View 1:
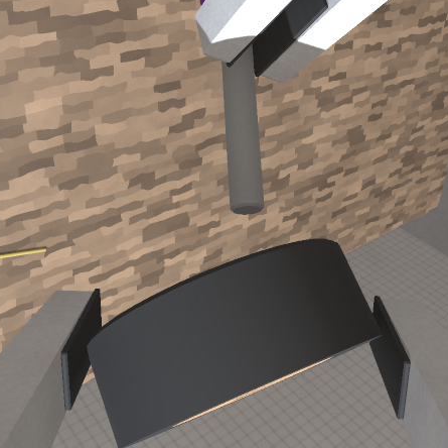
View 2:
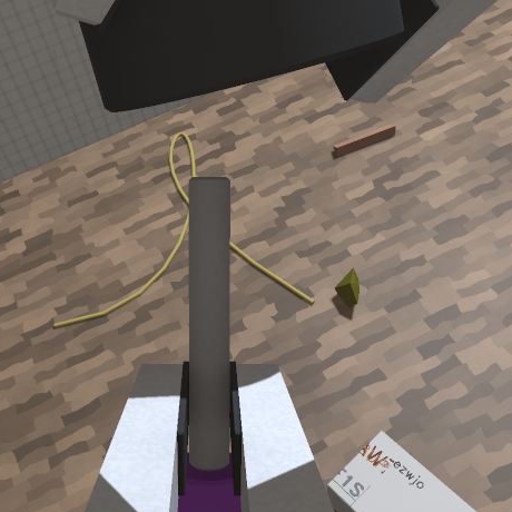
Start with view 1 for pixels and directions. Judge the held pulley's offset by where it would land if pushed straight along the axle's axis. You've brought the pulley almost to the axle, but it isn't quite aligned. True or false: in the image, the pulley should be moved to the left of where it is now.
False
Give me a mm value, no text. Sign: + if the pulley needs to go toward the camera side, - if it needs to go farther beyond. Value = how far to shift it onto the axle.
-2.2
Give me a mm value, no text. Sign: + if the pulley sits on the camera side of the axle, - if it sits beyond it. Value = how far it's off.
2.2
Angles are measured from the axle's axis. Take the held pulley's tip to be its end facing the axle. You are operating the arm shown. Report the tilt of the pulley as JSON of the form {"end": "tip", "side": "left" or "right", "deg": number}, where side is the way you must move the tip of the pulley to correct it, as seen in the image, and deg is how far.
{"end": "tip", "side": "right", "deg": 19}
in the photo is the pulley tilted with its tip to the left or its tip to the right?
left
